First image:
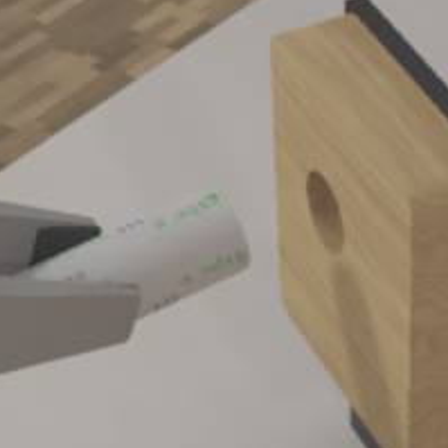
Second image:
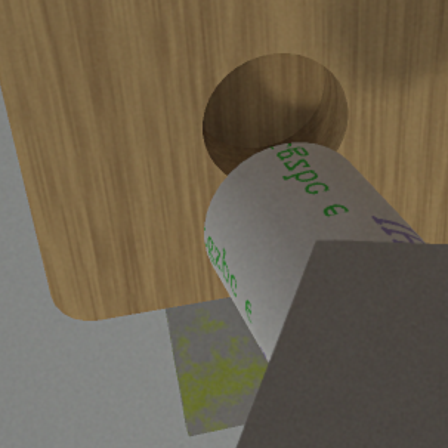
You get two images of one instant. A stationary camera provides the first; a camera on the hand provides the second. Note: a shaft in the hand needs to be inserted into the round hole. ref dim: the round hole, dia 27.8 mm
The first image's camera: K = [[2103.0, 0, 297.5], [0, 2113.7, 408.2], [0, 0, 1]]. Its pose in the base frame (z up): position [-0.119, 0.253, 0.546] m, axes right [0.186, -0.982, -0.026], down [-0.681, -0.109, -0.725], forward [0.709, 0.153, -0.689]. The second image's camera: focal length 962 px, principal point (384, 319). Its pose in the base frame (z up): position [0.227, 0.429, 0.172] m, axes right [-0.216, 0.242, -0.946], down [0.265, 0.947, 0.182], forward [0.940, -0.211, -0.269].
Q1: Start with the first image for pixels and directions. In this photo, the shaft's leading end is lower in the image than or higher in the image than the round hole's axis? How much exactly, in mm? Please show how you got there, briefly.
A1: Tip at (228, 228), round hole at (325, 213)
Gap along the axis ≈ 32.9 mm
Pushed straight in, it lands at (325, 198)
Its miss has a component of 14.4 px toward the top of the picture
Scale that way ≈ 3.23 px/mm
Offset = 14.4 / 3.23 = 4.5 mm
Final answer: Higher, 4.5 mm

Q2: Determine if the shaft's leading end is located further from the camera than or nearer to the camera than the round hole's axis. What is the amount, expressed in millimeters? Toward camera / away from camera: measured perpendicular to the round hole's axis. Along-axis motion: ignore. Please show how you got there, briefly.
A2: The first image: tip at (228, 228), round hole at (325, 213)
The second image: tip at (288, 222), round hole at (277, 123)
Let g be the gap along the axis, d the offset away from the first image's camera, and s the offset downward in the first image
s ≈ -4.5 mm
In the first image it looks 29.6 mm out along the axis: 0.95 g + 0.33 d = 29.6
In the second image it looks 14.5 mm out along the axis: 0.52 g + 0.81 d - 0.27 s = 14.5
Solving: g = 32.8 mm, d = -4.6 mm
Final answer: Nearer, 4.6 mm

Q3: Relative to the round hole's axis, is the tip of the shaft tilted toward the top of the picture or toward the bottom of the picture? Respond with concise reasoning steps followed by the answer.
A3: Tip at (228, 228)
30 mm back along its center line: (141, 267)
If it were straight, that would be at (137, 256)
The difference has a component of 12.5 px toward the bottom of the picture
At about 3.33 px/mm, that's 12.5 / 3.33 = 3.8 mm
Its tail end leans asin(3.8 / 30) = 7° that way, so its tip points toward the top of the picture
Final answer: Up
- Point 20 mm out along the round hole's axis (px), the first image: (266, 231)
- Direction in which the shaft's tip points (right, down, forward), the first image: [0.87, -0.42, 0.27]
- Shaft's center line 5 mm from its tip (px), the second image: (299, 237)
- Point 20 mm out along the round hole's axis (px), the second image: (305, 178)
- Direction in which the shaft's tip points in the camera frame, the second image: [-0.42, -0.54, 0.73]
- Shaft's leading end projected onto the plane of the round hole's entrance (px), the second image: (243, 125)
